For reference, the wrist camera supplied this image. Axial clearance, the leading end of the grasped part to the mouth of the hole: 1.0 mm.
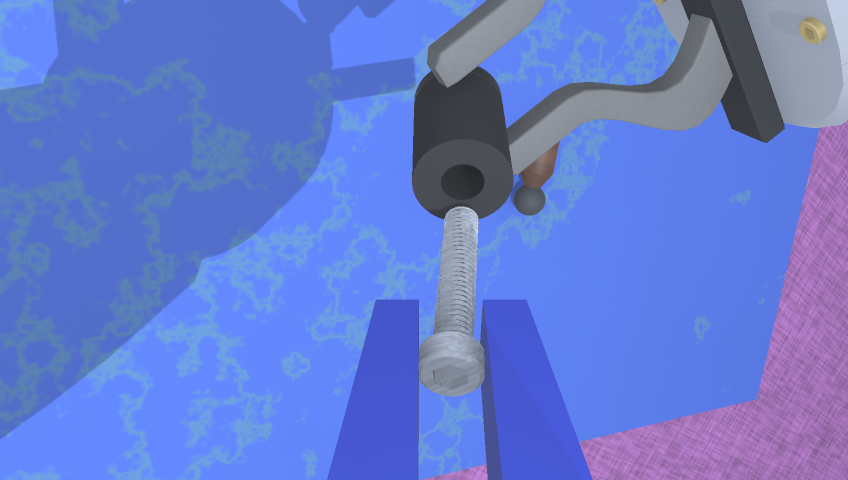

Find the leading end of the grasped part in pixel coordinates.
[461, 219]
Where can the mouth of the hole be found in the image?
[462, 182]
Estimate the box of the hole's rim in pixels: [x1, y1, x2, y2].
[440, 164, 484, 199]
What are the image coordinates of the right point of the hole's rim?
[484, 181]
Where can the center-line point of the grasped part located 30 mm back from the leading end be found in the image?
[452, 347]
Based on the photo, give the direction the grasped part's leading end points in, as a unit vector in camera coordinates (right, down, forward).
[0.08, -0.63, 0.77]
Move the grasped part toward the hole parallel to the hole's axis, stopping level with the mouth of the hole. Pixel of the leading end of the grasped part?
[461, 215]
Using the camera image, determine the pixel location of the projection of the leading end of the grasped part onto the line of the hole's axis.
[462, 186]
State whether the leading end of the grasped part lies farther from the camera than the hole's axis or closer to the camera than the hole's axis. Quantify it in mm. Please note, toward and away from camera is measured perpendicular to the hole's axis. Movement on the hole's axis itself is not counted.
Farther, 7.0 mm
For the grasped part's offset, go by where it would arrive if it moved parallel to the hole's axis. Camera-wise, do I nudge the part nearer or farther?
nearer
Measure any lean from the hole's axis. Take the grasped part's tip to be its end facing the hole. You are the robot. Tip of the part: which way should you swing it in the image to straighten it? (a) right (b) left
b
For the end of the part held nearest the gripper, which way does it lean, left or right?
left
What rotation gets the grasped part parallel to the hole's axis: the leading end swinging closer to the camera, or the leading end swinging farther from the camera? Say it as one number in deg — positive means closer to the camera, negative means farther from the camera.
1.2
